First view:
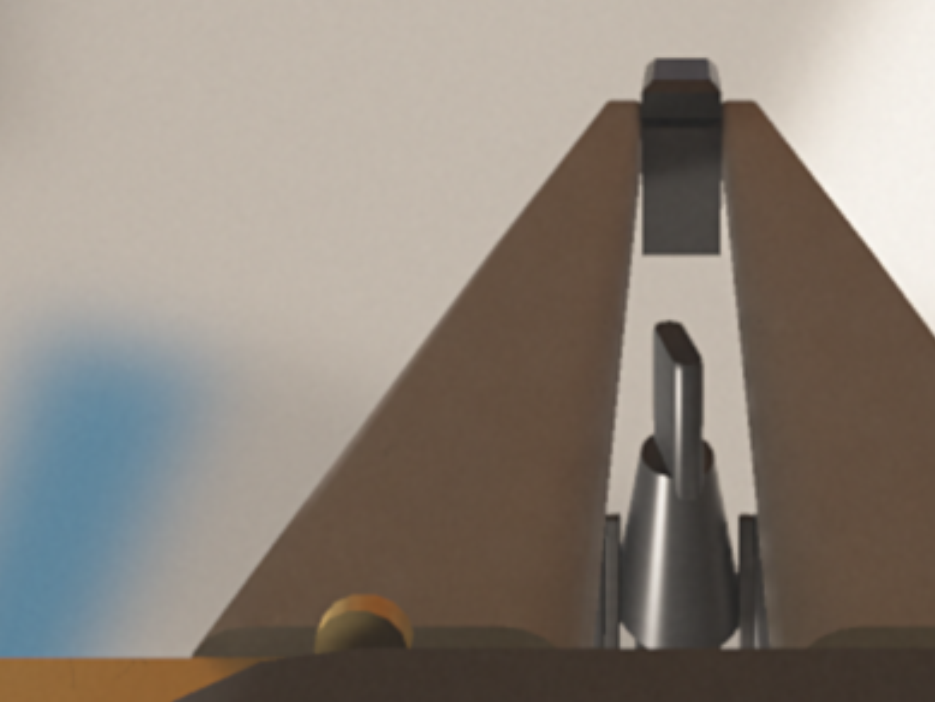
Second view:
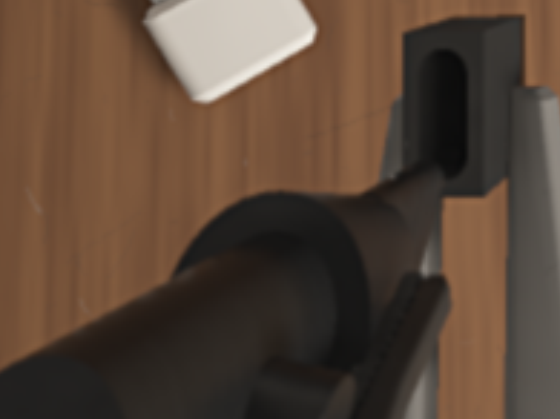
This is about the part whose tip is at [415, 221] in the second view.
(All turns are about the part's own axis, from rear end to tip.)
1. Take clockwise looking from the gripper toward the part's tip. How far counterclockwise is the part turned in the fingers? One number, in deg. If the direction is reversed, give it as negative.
-14

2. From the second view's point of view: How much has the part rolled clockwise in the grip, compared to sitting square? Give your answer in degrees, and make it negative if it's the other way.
14

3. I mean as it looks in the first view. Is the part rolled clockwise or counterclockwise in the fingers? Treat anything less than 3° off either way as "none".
counterclockwise

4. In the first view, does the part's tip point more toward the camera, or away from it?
toward

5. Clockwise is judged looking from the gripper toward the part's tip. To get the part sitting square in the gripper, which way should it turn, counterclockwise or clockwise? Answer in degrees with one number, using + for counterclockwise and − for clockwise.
14
